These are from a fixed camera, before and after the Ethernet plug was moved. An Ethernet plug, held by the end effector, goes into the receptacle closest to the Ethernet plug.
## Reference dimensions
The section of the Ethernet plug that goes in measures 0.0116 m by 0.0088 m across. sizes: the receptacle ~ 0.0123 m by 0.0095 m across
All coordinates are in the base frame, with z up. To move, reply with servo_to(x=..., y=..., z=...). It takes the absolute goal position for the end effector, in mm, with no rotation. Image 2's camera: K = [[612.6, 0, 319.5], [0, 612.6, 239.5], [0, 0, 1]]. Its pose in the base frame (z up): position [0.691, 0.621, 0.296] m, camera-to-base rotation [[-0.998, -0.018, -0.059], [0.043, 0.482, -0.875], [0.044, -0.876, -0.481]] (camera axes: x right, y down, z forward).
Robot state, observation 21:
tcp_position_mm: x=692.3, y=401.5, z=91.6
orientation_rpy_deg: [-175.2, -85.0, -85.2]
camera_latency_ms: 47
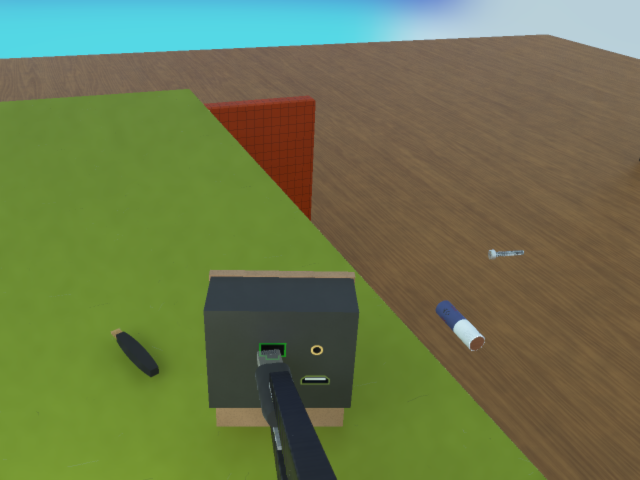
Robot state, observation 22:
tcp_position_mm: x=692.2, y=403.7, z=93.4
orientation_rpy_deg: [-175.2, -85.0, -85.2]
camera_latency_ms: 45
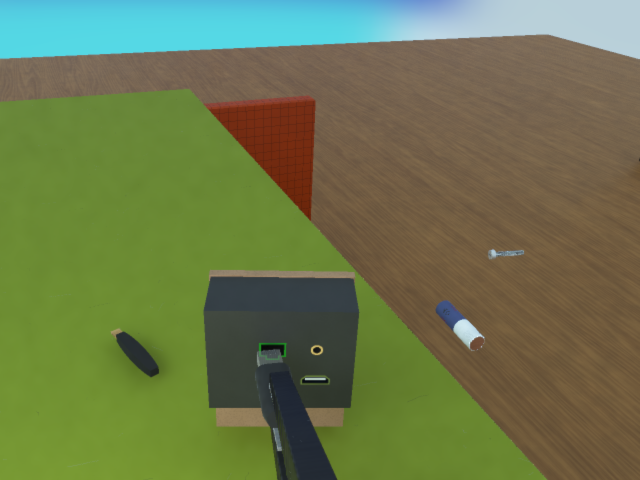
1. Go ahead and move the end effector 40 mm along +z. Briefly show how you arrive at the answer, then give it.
Now at x=692.2, y=403.7, z=93.4
Move by x=0.0, y=0.0, z=40.0
x: 692.2 + 0.0 = 692.2
y: 403.7 + 0.0 = 403.7
z: 93.4 + 40.0 = 133.4
=> servo_to(x=692.2, y=403.7, z=133.4)
